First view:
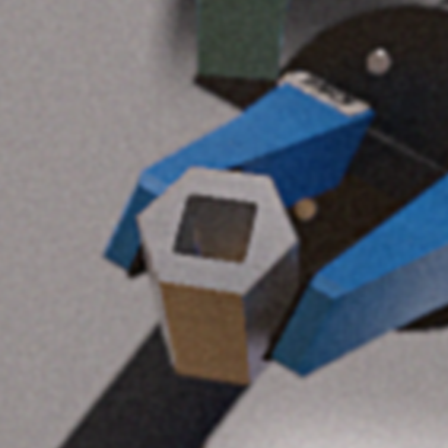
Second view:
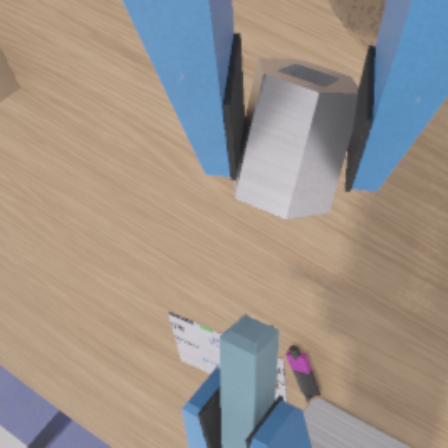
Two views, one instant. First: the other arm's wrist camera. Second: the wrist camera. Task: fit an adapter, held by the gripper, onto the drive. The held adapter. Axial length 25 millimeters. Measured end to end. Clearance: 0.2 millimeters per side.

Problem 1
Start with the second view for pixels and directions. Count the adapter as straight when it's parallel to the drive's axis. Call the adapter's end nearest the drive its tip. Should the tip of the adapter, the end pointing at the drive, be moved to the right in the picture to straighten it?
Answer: Yes

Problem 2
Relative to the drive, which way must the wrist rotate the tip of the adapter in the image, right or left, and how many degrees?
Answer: Right, 11 degrees

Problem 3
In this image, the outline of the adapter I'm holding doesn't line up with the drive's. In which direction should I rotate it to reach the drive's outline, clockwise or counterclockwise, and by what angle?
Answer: Clockwise, 8°.

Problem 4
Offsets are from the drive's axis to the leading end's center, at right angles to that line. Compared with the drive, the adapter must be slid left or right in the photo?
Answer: Left

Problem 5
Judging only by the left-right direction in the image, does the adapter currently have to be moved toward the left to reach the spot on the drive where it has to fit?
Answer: Yes

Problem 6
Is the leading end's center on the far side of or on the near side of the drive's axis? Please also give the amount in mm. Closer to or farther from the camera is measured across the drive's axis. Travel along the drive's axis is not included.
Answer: 11 mm to the far side

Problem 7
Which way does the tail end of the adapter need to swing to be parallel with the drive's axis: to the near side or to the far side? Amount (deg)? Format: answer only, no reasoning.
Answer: 6 deg to the near side
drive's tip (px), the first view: (238, 48)
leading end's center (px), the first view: (215, 227)
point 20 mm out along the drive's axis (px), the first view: (233, 126)
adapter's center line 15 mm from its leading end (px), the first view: (223, 286)
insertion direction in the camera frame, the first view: [0.00, -0.55, -0.83]
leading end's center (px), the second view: (279, 194)
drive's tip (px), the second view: (249, 328)
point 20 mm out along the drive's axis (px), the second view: (251, 251)
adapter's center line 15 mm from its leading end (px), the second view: (296, 125)
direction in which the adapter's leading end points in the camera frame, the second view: [-0.21, 0.89, 0.41]
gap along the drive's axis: 27 mm
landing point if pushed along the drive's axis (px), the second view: (274, 297)
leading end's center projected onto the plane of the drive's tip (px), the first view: (221, 136)

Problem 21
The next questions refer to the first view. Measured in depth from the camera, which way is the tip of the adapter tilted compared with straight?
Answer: Away from the camera

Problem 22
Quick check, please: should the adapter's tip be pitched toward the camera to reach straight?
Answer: Yes
